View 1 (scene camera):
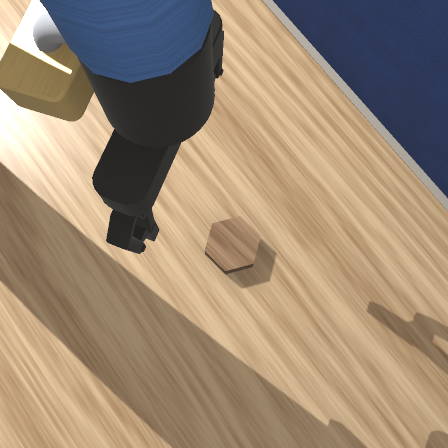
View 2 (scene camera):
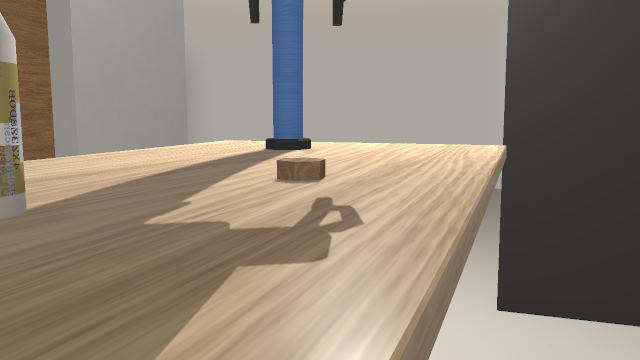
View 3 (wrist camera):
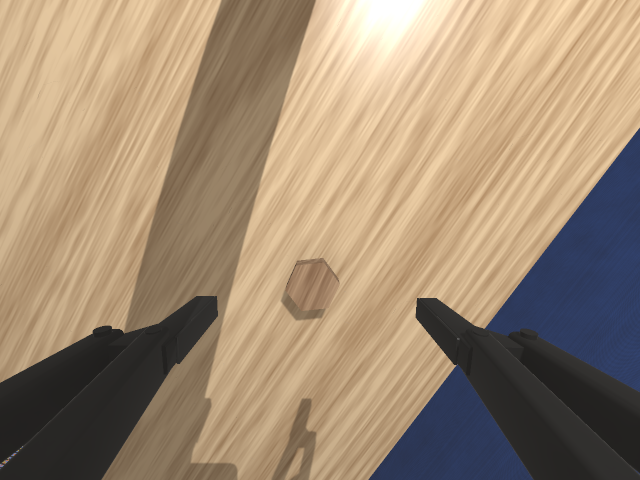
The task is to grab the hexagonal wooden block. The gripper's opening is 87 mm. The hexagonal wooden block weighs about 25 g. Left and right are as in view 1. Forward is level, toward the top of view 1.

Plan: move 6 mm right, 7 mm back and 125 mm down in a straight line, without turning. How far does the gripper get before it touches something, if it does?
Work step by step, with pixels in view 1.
Path of the gripper's tip: [178, 171] to [196, 223]
Height above the table: 174 mm to 48 mm
Nothing is in the way.
Answer: All the way
